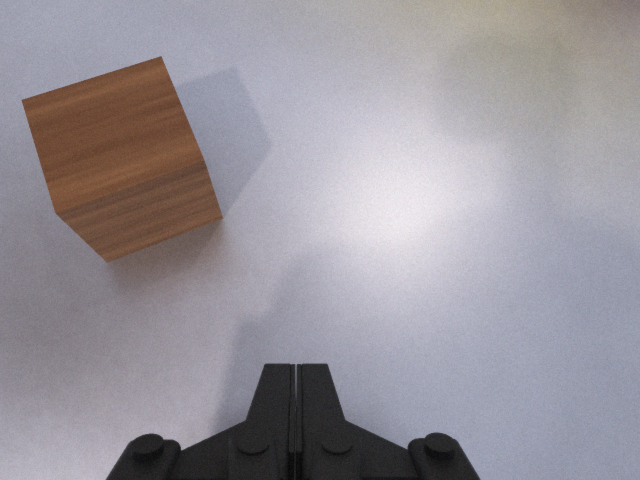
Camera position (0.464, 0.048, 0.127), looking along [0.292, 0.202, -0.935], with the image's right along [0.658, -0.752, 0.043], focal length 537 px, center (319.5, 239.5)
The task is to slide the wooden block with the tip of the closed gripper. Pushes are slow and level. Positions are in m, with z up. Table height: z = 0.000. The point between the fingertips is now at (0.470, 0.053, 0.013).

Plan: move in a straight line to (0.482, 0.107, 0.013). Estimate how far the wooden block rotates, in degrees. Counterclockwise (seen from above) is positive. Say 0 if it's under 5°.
0

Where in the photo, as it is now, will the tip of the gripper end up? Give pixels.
(156, 201)

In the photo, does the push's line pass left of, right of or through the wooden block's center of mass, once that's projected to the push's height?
Through it

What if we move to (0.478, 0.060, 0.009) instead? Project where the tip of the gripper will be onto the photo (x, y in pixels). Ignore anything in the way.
(295, 353)

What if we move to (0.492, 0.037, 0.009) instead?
(419, 375)

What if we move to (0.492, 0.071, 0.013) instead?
(302, 272)
